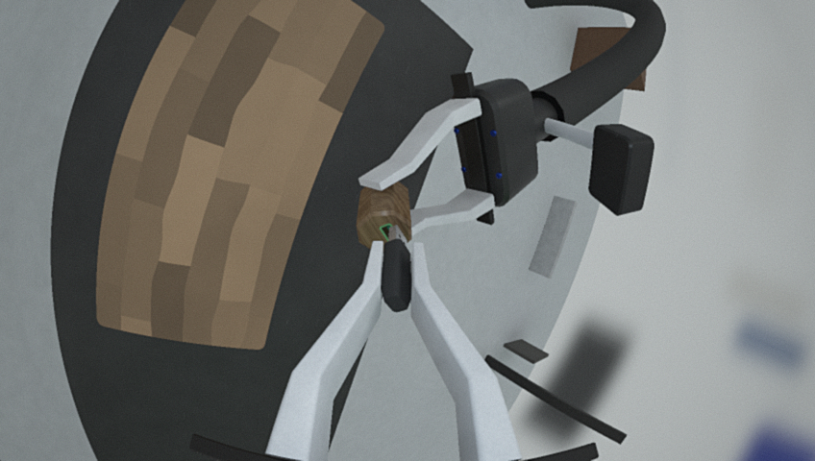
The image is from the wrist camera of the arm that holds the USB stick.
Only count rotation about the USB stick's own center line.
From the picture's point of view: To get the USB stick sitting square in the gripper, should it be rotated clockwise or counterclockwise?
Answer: Clockwise
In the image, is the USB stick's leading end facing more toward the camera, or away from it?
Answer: Away
